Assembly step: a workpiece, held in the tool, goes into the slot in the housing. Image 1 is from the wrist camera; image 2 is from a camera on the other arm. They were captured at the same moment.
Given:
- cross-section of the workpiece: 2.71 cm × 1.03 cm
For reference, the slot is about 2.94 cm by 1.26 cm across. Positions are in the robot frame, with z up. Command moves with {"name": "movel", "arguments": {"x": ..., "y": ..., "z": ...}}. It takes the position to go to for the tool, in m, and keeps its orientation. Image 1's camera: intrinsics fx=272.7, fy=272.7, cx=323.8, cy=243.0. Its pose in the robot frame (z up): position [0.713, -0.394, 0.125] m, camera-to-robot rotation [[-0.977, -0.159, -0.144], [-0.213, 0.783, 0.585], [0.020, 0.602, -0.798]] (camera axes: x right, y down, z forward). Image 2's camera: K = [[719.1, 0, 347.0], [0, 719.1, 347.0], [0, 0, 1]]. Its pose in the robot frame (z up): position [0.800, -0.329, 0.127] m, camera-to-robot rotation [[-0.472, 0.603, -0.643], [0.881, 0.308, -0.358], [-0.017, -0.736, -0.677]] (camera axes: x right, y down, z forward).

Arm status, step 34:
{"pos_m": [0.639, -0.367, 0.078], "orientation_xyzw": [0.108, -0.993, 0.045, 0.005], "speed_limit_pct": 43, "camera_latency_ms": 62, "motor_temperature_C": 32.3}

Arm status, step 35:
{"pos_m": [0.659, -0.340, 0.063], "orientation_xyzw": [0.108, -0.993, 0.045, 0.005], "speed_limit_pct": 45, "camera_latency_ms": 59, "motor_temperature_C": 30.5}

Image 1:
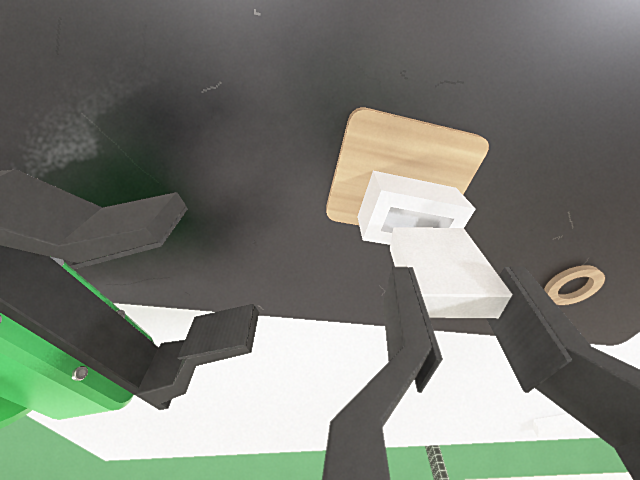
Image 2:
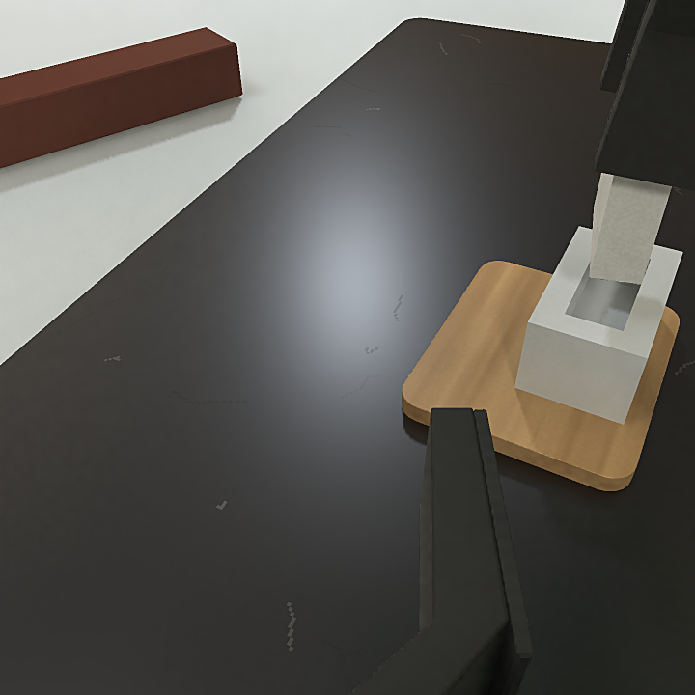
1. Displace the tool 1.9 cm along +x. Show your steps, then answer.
Now at [0.659, -0.340, 0.063]
Move by [0.019, 0.000, 0.000]
x: 0.659 + 0.019 = 0.678
y: -0.340 + 0.000 = -0.340
z: 0.063 + 0.000 = 0.063
Final answer: {"name": "movel", "arguments": {"x": 0.678, "y": -0.340, "z": 0.063}}
